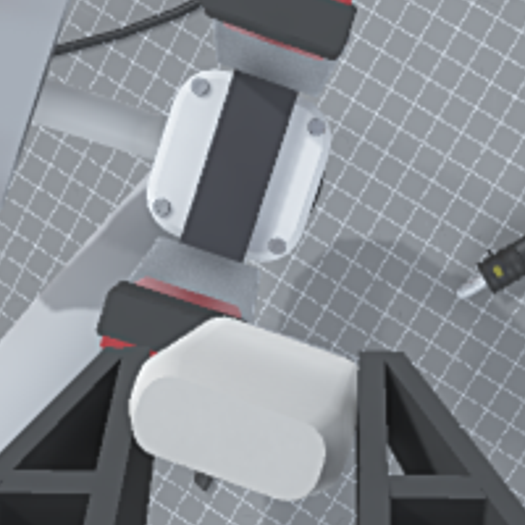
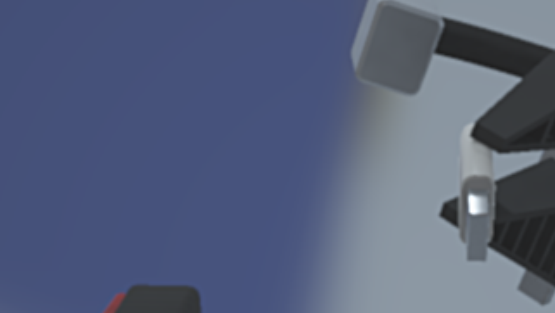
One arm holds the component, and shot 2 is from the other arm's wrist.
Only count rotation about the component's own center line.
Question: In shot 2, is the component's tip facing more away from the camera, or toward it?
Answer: Toward
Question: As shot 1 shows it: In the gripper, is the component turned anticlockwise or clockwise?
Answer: Clockwise
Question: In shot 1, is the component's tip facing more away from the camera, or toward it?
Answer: Away
